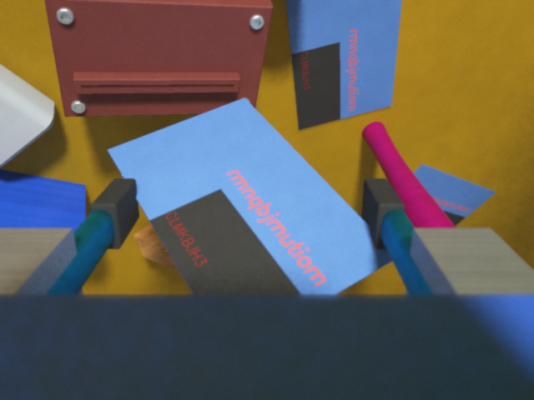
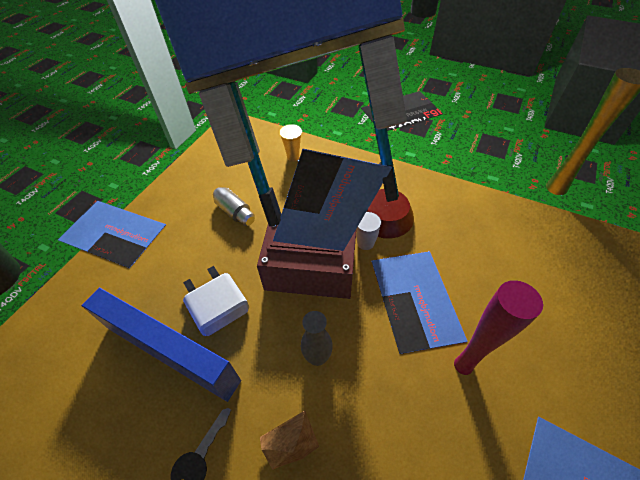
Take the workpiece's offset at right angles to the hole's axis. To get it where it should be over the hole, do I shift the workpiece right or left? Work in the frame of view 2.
left
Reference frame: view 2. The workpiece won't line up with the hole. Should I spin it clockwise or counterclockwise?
Spin it 10° clockwise.
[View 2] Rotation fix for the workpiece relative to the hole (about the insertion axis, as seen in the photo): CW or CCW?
CW
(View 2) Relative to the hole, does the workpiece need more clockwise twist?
Yes.
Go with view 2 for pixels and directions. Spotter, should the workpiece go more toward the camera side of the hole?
No
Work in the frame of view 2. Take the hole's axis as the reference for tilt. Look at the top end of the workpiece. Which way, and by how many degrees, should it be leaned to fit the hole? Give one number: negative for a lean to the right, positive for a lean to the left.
+18°
